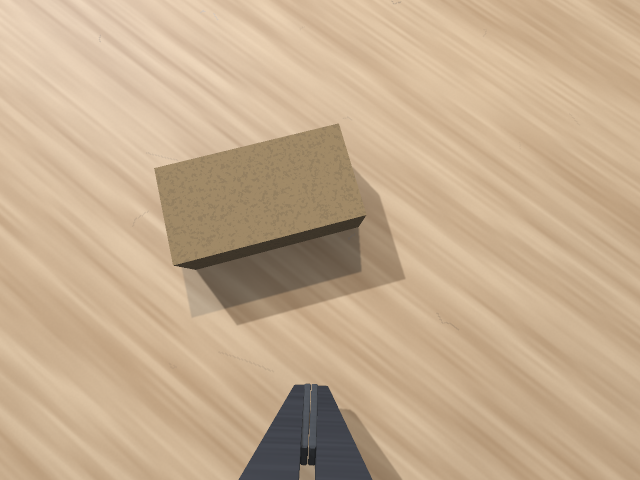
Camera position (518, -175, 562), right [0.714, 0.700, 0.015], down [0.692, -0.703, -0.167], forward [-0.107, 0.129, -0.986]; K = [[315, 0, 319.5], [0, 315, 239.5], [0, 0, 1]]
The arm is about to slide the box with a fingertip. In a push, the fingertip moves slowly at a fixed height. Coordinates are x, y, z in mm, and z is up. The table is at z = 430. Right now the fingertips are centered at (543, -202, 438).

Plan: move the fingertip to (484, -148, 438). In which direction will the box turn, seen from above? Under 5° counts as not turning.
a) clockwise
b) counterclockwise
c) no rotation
b

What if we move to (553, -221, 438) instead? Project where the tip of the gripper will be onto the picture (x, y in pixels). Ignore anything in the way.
(295, 454)

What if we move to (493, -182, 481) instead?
(225, 241)

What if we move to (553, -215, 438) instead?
(306, 442)

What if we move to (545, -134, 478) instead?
(493, 254)

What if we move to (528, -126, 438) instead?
(417, 223)
